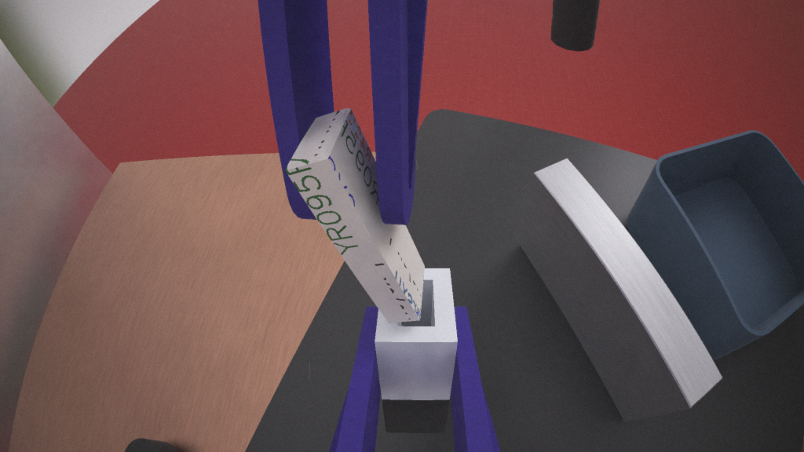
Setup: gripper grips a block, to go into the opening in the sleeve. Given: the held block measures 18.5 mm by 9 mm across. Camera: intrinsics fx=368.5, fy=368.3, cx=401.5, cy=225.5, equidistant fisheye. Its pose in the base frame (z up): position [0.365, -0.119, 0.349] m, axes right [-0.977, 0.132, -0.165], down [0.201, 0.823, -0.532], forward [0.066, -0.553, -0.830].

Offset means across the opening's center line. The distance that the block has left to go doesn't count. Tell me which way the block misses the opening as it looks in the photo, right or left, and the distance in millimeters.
Left, 2 millimeters
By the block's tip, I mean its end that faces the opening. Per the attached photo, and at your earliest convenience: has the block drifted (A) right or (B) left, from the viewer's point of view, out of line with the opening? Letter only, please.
B
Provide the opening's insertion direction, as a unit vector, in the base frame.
[0.18, 0.41, -0.89]
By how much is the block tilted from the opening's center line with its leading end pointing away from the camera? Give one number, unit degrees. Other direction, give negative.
12
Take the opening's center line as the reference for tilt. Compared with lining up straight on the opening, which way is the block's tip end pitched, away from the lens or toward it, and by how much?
Away from the lens, 12°
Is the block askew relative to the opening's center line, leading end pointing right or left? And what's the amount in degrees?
right, 18°
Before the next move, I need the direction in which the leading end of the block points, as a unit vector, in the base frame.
[-0.14, 0.25, -0.96]
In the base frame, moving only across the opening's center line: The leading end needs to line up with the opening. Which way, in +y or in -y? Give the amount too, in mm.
0 mm
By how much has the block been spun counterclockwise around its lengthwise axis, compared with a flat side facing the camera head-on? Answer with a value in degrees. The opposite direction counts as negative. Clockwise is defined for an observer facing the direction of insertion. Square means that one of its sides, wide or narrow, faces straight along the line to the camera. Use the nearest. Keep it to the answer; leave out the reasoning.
-30
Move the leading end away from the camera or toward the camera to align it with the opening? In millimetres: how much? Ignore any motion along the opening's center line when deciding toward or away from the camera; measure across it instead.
away, 1 mm
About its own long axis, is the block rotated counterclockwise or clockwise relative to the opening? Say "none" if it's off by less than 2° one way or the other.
clockwise
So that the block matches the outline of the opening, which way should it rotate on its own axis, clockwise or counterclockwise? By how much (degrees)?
counterclockwise, 7°
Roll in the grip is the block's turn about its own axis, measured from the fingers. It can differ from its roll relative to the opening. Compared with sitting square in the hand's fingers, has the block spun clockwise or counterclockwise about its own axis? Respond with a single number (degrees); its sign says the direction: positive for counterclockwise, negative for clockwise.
2
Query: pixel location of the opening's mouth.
(416, 301)
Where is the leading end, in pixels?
(408, 294)
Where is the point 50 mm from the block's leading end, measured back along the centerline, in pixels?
(328, 153)
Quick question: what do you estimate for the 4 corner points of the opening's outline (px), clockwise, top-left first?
(400, 279), (432, 279), (435, 326), (397, 326)
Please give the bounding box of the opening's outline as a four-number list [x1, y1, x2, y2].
[397, 279, 435, 326]
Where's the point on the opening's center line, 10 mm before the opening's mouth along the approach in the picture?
(416, 275)
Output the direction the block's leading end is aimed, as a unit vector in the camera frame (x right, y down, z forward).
[0.33, 0.68, 0.65]
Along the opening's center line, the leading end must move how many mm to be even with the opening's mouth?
3 mm
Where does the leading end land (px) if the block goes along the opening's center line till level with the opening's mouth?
(408, 302)
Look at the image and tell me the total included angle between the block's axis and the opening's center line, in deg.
21°
